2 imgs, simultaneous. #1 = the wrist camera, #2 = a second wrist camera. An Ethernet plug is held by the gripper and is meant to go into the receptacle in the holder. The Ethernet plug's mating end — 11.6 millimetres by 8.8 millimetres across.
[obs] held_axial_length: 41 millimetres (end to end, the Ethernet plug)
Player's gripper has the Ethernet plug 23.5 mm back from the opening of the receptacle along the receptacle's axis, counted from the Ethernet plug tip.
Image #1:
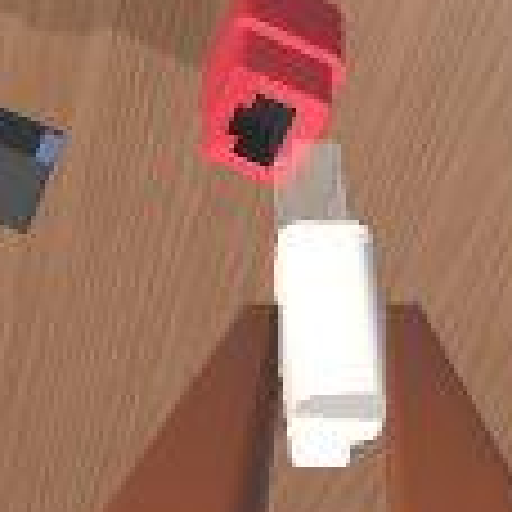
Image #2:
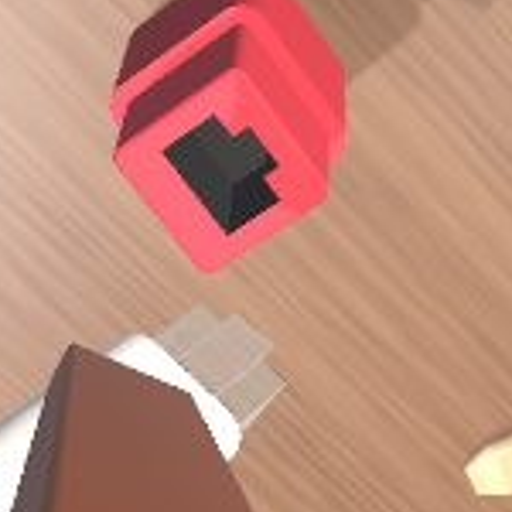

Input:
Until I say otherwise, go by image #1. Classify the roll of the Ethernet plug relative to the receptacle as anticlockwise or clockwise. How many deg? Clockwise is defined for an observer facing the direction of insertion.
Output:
Anticlockwise, 19 degrees
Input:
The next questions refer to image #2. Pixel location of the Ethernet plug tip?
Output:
(226, 363)
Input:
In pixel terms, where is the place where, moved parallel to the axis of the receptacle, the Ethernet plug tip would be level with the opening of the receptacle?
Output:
(236, 265)
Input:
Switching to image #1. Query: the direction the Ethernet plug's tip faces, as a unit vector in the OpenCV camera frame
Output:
[-0.11, -0.87, 0.48]
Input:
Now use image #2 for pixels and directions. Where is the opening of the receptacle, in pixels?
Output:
(221, 175)
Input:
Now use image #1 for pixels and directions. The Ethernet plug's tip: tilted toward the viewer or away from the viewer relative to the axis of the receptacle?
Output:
Toward
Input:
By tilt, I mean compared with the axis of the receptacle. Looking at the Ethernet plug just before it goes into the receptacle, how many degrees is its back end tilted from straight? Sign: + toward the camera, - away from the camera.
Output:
-22°
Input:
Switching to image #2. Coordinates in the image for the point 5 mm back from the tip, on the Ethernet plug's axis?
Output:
(205, 381)
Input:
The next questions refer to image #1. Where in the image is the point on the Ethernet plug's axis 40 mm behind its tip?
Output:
(337, 409)
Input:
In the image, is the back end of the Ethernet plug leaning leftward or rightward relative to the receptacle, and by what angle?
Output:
Rightward, 8°
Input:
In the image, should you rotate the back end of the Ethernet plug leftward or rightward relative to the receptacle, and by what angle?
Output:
Leftward, 8°
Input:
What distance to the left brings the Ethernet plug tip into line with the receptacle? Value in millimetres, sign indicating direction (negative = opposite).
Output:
7.8
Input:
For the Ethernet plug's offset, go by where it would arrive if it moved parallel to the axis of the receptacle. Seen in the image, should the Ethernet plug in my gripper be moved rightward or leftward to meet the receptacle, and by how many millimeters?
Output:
Leftward, 7.8 mm
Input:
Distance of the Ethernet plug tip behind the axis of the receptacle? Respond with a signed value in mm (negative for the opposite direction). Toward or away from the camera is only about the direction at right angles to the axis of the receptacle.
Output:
-7.4
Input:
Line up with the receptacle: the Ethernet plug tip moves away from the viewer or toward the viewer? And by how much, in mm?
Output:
Away, 7.4 mm
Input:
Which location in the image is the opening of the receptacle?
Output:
(264, 131)
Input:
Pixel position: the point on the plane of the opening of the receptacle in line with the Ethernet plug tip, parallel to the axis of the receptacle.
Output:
(314, 95)
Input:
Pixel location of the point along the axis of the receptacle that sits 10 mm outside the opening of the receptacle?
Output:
(260, 160)
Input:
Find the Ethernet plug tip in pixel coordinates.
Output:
(311, 166)
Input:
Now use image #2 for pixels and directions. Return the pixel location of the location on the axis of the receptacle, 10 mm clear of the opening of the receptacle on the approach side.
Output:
(216, 212)
